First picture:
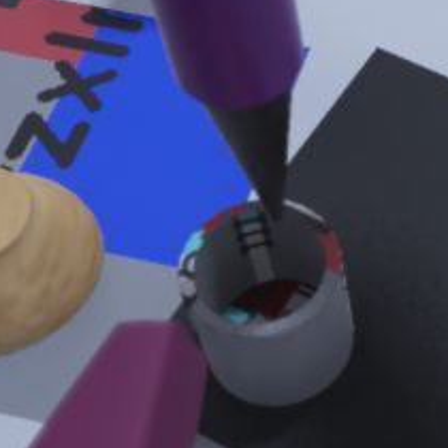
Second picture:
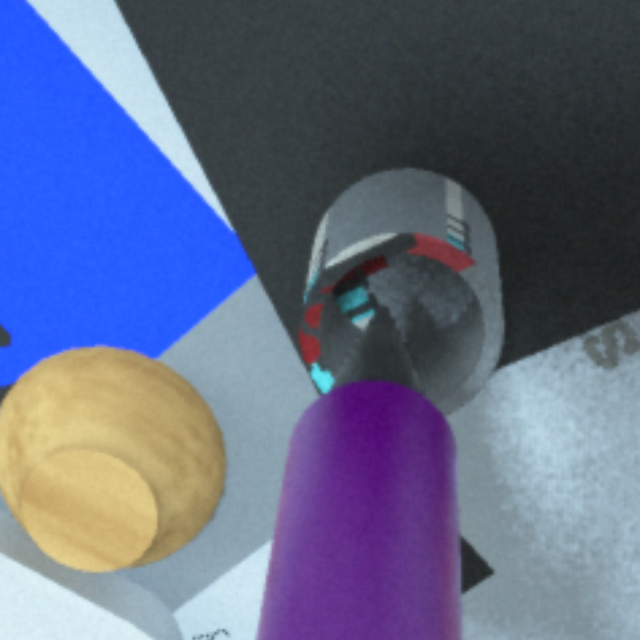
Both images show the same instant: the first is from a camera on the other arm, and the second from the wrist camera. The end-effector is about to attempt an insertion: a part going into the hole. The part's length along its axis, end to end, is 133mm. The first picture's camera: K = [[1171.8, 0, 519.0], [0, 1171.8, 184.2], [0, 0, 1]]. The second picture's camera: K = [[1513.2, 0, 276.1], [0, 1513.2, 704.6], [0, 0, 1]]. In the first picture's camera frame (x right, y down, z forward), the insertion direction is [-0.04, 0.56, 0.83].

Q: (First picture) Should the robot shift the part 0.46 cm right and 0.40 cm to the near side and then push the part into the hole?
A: No. That move goes the wrong way. Shift the part 0.46 cm left and 0.40 cm to the near side. Then guide it straight in.
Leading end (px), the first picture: (277, 216)
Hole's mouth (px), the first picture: (259, 265)
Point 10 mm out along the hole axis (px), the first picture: (250, 233)
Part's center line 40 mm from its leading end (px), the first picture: (238, 57)
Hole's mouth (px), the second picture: (401, 334)
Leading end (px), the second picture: (382, 312)
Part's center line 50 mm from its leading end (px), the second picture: (368, 505)
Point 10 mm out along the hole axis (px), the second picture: (399, 366)
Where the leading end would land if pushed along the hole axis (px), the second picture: (384, 292)
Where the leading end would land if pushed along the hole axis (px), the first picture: (282, 238)
